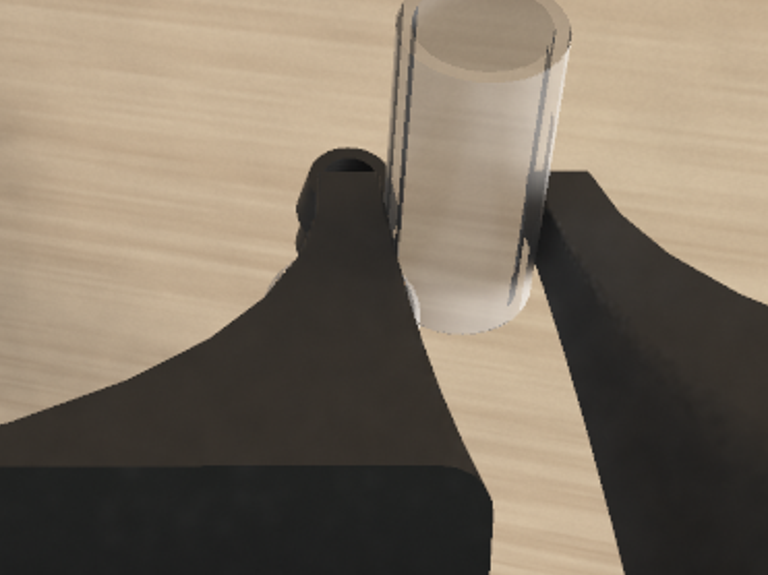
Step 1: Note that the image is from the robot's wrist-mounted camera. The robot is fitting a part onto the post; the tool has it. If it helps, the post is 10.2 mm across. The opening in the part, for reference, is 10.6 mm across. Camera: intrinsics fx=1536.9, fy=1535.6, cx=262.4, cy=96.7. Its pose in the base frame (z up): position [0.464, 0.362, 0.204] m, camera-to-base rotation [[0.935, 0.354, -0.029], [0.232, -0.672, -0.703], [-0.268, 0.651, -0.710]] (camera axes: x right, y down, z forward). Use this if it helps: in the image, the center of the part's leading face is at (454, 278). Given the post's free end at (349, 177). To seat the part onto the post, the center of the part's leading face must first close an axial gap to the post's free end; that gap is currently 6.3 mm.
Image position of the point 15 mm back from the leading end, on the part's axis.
(469, 150)
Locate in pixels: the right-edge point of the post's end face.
(390, 181)
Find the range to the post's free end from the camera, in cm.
14.9 cm
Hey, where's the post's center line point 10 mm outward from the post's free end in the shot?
(354, 104)
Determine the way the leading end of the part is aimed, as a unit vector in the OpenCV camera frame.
[0.00, 0.75, 0.66]
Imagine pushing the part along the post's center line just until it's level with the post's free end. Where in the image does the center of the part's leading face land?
(448, 322)
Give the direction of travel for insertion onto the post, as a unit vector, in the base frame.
[0.23, -0.97, -0.04]
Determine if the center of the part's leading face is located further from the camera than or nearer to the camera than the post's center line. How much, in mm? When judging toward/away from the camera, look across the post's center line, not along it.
16.1 mm nearer
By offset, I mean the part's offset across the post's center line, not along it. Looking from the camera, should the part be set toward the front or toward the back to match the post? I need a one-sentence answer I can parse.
It should be set toward the back.
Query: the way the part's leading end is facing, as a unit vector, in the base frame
[0.25, -0.97, 0.02]
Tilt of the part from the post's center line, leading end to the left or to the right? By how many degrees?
0.9° right
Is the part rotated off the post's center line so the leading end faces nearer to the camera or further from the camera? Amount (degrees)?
3.8° nearer
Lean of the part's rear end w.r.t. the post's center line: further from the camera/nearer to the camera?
further
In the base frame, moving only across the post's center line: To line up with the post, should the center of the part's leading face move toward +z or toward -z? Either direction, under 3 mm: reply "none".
-z
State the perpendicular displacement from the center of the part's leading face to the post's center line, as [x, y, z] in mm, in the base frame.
[-12.2, -2.3, -14.5]
